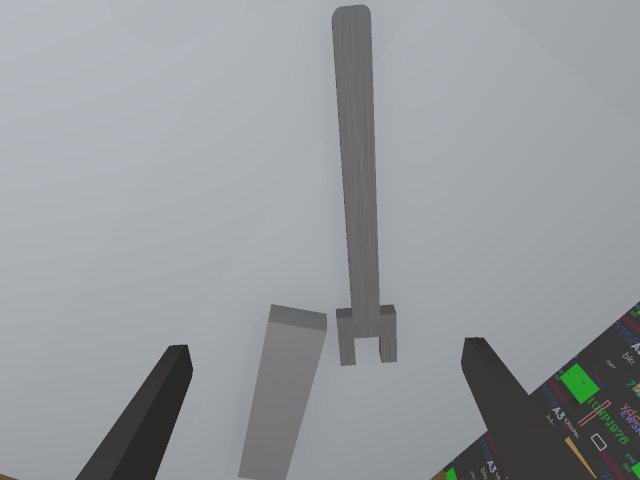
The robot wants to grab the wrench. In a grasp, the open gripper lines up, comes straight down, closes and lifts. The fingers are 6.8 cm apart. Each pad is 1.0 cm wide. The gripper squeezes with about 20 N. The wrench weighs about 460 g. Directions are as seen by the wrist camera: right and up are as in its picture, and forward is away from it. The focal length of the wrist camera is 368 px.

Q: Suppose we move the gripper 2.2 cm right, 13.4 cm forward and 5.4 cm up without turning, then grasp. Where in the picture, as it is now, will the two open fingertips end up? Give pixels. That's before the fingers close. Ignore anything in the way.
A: (302, 200) and (413, 197)

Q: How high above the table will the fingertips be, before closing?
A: 1.1 cm

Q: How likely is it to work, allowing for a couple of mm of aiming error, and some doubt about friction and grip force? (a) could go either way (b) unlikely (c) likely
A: a

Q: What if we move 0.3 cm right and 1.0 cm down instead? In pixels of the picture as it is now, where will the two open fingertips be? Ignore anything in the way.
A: (201, 396) and (474, 390)

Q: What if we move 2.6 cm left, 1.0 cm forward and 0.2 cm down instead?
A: (107, 354) and (353, 348)
